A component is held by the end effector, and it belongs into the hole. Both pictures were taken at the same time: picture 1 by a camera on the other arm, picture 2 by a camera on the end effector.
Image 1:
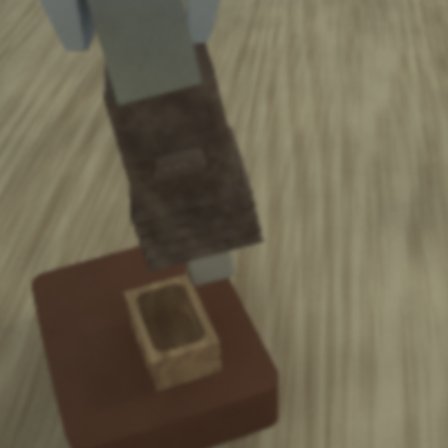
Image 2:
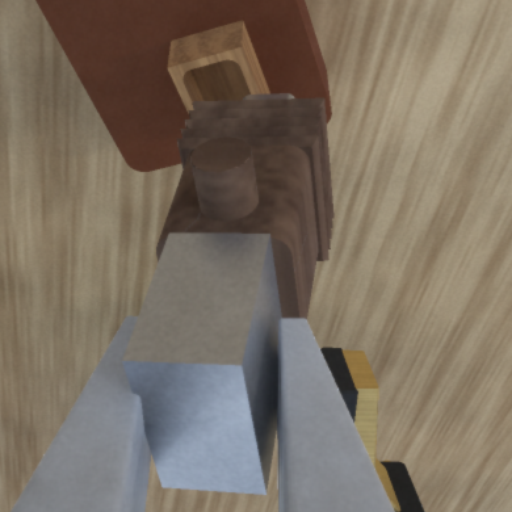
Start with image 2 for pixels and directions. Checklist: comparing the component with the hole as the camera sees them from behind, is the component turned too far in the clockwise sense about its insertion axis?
Yes
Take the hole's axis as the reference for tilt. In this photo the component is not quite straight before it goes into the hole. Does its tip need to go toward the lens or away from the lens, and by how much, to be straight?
Toward the lens, 4°
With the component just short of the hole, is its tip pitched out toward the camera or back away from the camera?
Back away from the camera
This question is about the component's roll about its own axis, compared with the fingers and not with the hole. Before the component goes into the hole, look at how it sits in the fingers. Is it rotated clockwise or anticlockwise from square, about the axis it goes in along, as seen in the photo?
It's rotated anticlockwise from square.
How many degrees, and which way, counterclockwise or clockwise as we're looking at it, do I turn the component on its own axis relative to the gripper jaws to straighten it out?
8 degrees clockwise
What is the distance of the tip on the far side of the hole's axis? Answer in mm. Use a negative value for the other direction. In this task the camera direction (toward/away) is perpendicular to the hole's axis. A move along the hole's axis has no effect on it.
-4
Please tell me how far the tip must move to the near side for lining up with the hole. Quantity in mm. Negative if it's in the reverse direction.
-4
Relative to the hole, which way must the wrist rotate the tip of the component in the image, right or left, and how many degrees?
Left, 9 degrees
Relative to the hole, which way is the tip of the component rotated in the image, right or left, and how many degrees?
Right, 9 degrees
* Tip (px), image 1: (209, 257)
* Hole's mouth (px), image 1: (169, 316)
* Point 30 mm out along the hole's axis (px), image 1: (152, 211)
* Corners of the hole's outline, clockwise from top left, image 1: (133, 295), (182, 280), (208, 338), (155, 354)
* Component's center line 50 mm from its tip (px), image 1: (148, 35)
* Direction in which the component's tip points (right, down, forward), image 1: [0.15, 0.78, 0.61]
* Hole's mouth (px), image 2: (223, 102)
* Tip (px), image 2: (273, 130)
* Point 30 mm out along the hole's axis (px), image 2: (218, 203)
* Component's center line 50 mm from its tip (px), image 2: (223, 329)
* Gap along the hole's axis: 14 mm
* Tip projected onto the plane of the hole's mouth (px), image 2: (272, 87)
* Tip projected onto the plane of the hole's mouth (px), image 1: (213, 302)
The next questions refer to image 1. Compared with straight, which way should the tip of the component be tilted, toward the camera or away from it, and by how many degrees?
Away from the camera, 5°
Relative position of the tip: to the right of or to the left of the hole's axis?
Right
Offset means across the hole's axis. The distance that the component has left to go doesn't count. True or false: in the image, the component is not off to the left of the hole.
True
